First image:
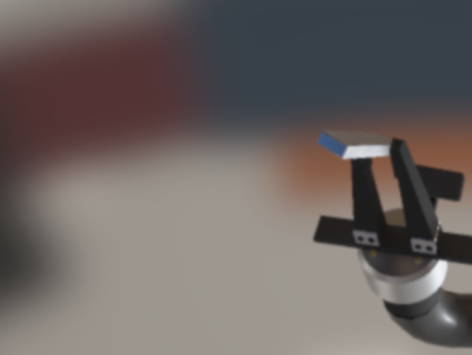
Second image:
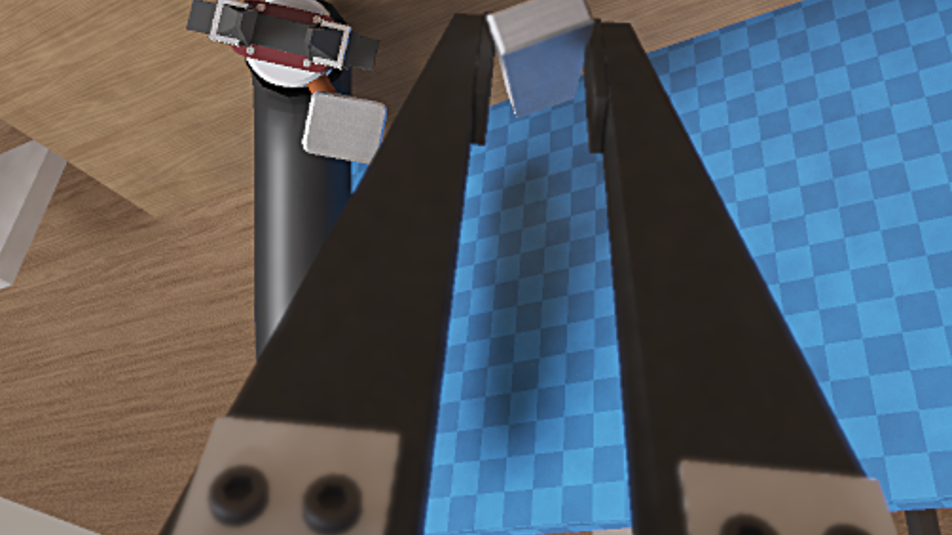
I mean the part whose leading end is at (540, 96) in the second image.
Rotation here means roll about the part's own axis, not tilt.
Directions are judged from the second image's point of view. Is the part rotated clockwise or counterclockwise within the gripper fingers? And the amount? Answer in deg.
counterclockwise, 23°
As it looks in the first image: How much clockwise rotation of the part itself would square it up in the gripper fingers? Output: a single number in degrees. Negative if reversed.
-23
